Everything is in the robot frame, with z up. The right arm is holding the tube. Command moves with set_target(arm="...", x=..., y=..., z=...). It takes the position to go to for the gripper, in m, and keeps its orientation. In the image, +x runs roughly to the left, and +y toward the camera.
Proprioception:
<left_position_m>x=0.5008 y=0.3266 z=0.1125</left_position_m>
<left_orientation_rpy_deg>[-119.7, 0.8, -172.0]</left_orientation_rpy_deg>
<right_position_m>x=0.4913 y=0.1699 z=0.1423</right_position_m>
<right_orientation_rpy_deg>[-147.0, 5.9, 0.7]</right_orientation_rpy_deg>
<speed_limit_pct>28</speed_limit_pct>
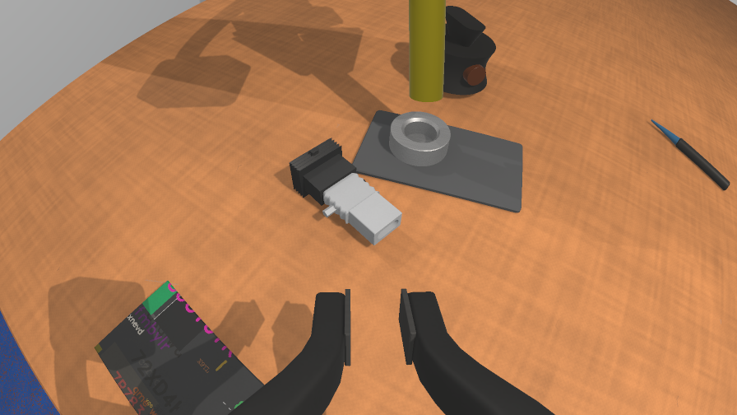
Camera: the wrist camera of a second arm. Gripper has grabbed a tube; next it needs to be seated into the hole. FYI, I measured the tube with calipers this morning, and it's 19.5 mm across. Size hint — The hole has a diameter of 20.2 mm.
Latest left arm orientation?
[-119.7, 0.8, -172.0]

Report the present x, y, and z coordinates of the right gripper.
x=0.4913 y=0.1699 z=0.1423

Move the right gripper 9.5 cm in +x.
set_target(arm="right", x=0.5863, y=0.1699, z=0.1423)
